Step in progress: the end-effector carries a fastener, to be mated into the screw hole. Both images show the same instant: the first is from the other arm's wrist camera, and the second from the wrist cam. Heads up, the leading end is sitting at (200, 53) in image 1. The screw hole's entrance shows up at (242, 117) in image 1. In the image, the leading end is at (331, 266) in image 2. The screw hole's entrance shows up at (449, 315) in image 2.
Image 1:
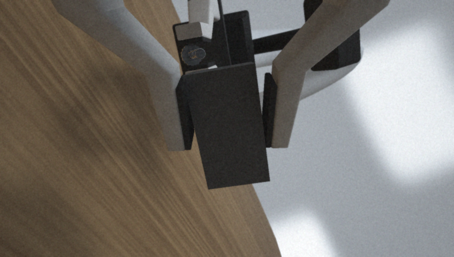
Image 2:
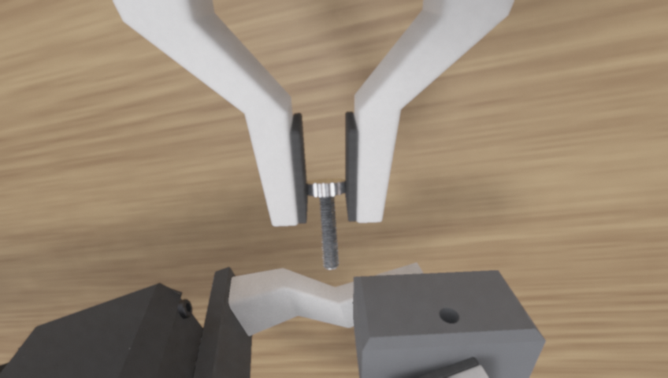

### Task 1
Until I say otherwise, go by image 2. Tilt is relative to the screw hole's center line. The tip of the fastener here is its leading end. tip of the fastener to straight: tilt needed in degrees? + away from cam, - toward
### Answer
+19°
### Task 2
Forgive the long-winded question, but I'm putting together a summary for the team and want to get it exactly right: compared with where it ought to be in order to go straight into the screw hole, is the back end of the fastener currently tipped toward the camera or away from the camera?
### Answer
Away
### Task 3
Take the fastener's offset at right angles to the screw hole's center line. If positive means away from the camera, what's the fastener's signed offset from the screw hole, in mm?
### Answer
+5.5 mm
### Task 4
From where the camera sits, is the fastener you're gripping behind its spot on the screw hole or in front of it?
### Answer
Behind
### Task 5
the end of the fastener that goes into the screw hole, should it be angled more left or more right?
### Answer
left
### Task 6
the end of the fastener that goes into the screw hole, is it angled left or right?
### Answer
right
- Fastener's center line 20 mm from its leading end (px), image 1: (191, 55)
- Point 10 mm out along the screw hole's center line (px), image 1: (241, 111)
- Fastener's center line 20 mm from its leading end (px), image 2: (326, 185)
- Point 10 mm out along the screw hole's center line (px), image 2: (456, 282)
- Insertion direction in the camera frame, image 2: [0.01, 0.87, 0.49]
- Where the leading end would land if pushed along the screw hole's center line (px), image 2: (331, 282)
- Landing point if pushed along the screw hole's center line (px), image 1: (198, 53)
